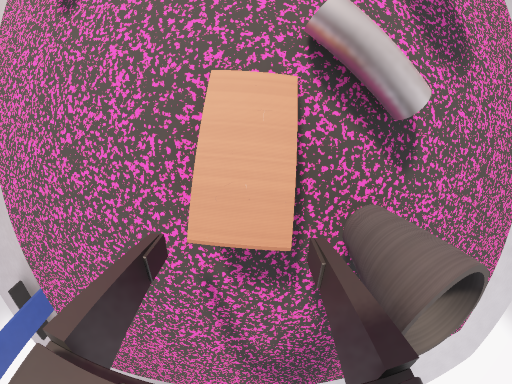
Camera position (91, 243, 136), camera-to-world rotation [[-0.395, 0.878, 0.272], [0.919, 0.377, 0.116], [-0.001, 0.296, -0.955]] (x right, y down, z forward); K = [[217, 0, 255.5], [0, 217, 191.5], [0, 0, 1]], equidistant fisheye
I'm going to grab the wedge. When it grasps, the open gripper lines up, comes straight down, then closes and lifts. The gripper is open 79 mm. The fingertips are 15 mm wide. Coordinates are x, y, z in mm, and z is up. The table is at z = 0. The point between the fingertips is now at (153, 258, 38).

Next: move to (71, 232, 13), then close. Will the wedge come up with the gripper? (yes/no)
no

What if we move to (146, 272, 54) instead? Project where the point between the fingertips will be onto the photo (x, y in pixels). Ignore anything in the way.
(267, 266)

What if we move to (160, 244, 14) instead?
(215, 231)

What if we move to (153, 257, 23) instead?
(236, 235)

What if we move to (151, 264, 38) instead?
(247, 251)

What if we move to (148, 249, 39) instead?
(223, 237)

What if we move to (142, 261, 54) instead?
(248, 253)

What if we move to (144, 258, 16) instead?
(243, 219)
